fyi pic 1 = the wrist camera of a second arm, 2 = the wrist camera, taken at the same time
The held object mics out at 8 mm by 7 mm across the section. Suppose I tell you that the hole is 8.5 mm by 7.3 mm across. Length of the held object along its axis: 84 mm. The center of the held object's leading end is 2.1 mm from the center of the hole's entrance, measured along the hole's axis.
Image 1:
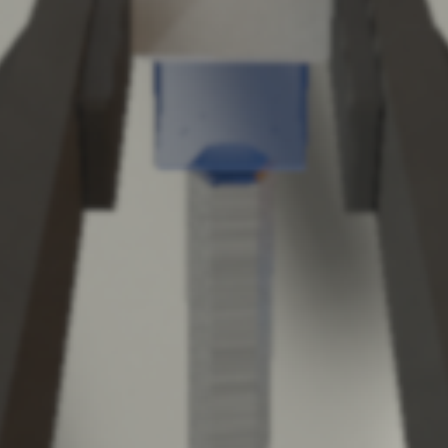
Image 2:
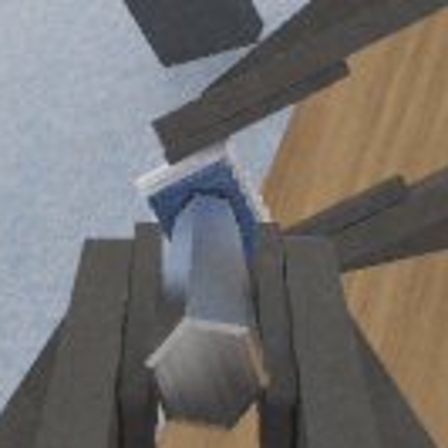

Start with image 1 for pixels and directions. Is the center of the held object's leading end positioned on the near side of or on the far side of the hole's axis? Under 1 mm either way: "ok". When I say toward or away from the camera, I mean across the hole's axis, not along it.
ok
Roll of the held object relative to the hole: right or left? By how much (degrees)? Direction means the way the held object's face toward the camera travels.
Right, 6.8°
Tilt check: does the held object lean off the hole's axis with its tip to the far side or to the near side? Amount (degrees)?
0.0°
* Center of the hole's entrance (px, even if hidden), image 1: (230, 138)
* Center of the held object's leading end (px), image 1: (230, 160)
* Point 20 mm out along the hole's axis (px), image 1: (229, 325)
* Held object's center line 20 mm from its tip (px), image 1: (229, 344)
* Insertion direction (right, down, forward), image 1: [0.00, -0.92, -0.40]
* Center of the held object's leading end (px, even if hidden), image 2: (207, 223)
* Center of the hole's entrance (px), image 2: (207, 221)
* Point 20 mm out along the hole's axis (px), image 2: (207, 241)
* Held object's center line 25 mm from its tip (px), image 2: (207, 250)
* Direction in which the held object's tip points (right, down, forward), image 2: [0.02, -0.15, 0.99]
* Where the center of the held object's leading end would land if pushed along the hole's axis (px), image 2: (207, 221)
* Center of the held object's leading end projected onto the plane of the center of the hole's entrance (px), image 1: (230, 139)
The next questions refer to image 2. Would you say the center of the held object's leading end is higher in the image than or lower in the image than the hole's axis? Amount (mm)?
0 mm
